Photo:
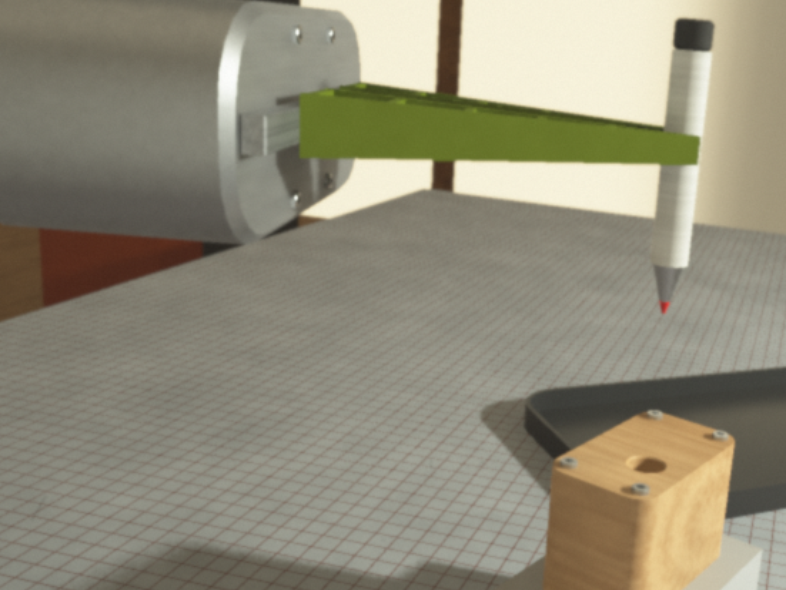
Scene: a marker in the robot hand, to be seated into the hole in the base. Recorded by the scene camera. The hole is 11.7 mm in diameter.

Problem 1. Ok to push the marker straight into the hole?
Yes. It's lined up and straight, so push it straight in.
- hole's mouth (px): [646, 464]
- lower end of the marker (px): [663, 313]
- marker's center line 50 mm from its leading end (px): [681, 146]
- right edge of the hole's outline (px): [665, 466]
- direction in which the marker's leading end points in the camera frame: [-0.09, 0.96, 0.25]
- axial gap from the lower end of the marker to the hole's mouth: 49 mm
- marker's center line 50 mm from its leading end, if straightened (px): [681, 146]
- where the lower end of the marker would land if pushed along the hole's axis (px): [646, 464]
